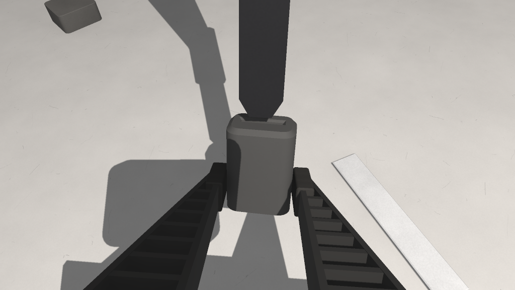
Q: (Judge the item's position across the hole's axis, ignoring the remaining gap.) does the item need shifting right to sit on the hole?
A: yes
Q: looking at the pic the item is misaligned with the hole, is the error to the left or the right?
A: to the left
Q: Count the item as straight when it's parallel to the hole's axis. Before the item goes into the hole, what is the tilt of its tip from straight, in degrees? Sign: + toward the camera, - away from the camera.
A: -3.3°
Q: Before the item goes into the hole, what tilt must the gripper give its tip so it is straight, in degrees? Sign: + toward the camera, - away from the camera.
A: +3.3°
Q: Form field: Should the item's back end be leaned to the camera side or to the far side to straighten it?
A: The back end should be leaned 3.3° to the far side.
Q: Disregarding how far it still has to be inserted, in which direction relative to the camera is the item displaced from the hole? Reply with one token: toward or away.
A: toward
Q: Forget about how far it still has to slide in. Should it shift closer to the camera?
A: No
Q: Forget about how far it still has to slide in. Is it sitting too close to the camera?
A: Yes
